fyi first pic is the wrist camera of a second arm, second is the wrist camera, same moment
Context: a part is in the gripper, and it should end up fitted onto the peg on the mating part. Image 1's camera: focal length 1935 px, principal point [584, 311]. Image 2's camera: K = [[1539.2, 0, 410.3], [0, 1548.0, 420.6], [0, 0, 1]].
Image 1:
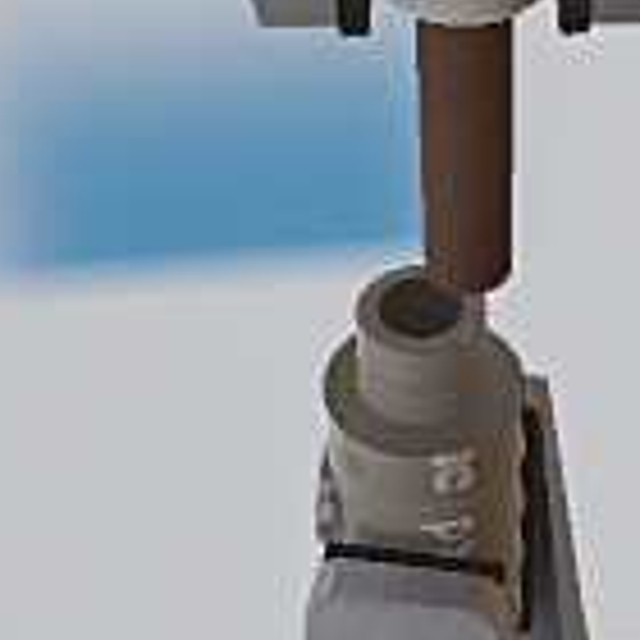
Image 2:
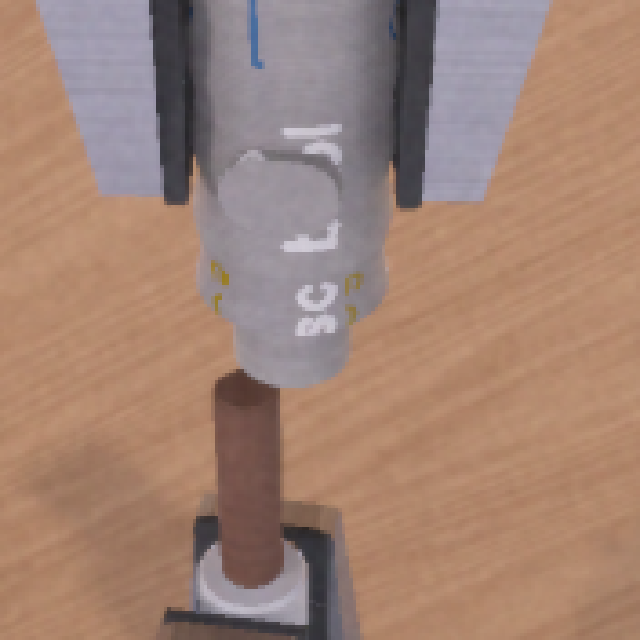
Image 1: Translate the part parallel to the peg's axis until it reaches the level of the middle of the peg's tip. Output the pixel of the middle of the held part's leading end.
[418, 225]
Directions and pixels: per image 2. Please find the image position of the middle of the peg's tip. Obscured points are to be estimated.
[246, 387]
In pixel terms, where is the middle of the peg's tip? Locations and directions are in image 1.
[468, 270]
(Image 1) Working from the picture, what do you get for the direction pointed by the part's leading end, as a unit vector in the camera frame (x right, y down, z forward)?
[0.03, -0.73, -0.69]
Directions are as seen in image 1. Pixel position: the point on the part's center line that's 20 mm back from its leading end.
[426, 463]
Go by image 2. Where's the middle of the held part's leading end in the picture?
[292, 351]
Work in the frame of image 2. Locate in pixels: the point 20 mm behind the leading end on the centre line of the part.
[293, 178]
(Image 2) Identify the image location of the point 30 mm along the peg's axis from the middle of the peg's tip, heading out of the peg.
[237, 137]
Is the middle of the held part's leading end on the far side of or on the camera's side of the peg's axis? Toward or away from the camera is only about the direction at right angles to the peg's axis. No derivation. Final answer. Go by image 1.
far side
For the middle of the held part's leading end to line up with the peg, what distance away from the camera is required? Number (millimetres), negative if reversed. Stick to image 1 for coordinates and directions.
-6
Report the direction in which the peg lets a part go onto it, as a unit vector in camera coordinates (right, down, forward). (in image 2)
[-0.05, 0.74, 0.67]
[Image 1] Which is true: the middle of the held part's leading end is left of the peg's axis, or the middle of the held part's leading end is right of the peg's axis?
left
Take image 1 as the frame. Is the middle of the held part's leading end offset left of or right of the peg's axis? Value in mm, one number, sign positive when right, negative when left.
-4
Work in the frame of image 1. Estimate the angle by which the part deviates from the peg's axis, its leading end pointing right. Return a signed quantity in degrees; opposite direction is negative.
0
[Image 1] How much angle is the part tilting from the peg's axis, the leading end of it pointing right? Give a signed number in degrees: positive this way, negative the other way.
0
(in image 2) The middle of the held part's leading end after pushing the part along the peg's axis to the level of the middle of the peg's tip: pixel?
[293, 421]
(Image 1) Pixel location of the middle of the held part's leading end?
[421, 306]
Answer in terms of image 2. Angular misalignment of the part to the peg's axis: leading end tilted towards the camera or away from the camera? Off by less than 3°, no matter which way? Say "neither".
neither
